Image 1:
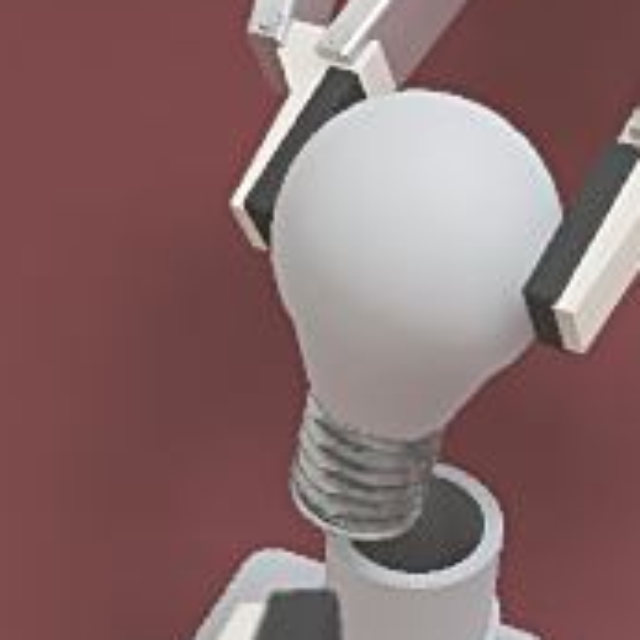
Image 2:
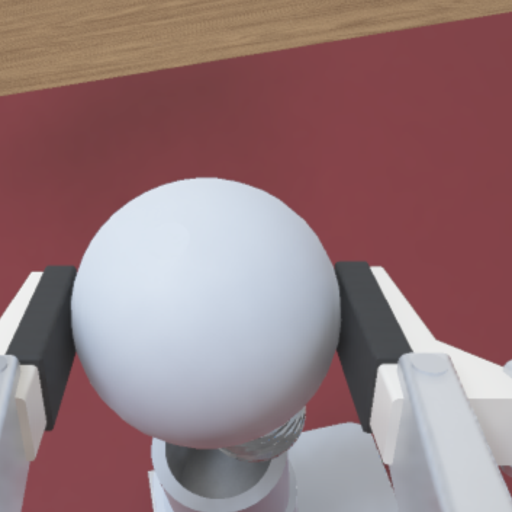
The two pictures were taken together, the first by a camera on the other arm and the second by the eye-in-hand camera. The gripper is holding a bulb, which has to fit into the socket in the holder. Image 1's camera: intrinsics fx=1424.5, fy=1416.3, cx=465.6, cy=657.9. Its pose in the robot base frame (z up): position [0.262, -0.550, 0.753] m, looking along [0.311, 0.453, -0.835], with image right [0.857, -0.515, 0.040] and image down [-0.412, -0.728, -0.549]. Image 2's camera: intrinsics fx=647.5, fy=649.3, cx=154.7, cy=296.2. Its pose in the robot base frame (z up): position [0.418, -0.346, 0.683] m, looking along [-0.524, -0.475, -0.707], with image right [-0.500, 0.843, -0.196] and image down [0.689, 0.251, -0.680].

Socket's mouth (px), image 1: [414, 521]
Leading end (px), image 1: [355, 497]
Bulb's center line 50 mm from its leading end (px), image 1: [411, 275]
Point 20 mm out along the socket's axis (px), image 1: [419, 444]
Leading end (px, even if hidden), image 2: [255, 413]
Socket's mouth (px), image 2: [218, 445]
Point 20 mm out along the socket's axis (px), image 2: [208, 408]
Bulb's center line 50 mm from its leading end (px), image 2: [210, 325]
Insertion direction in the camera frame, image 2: [0.18, 0.60, 0.78]
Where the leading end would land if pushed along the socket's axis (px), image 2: [256, 423]
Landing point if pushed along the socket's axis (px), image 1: [354, 517]

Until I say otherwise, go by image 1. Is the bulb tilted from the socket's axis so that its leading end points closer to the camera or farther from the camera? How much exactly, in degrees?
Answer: Closer, 4°

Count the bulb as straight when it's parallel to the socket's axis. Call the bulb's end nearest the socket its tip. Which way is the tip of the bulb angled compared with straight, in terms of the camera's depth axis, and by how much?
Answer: Toward the camera, 4°

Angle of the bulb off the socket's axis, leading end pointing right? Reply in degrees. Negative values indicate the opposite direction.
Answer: -10

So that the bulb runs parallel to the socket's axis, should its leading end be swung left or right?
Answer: Right

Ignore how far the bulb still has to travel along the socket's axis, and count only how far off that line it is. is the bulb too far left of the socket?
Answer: yes
